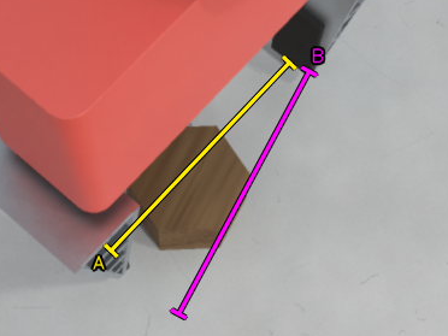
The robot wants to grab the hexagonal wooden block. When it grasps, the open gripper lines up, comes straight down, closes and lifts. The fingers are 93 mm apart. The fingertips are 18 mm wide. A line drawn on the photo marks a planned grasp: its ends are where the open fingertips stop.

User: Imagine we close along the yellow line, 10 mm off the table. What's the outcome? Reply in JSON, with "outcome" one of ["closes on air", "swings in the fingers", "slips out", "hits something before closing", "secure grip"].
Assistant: {"outcome": "secure grip"}
